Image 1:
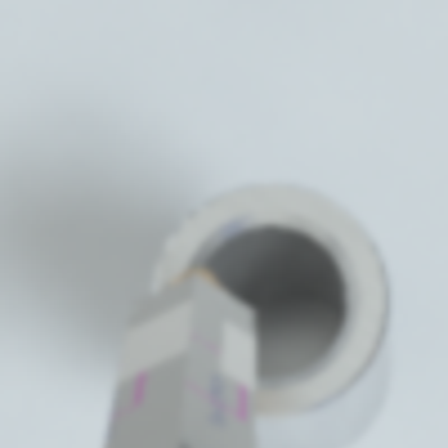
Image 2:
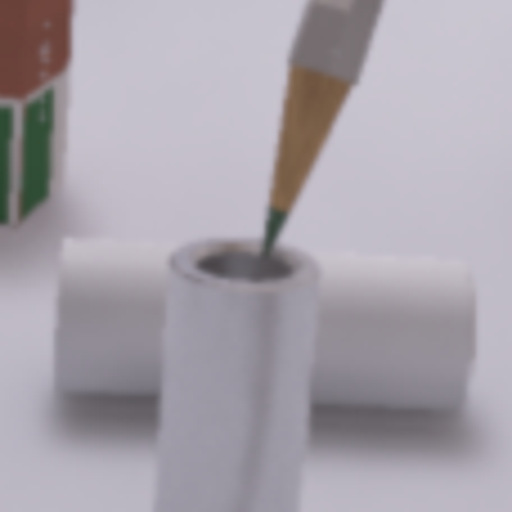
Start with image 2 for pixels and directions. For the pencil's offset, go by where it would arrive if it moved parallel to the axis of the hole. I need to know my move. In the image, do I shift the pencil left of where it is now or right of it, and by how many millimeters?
Left of it, 2.6 mm

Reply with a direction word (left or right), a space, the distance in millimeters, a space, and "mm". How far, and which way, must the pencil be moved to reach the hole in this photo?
left 2.6 mm

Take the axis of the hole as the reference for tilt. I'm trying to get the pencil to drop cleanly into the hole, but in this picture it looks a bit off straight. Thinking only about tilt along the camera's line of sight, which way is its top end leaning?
Away from the camera

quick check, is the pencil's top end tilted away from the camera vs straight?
yes

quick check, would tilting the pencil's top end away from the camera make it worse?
yes

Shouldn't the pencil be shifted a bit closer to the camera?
No

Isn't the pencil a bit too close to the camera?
Yes

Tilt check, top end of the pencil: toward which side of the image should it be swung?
Left

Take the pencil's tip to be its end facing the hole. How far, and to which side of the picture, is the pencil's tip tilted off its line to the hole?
13° to the left

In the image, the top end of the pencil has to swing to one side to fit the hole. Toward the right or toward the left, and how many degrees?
Toward the left, 13°
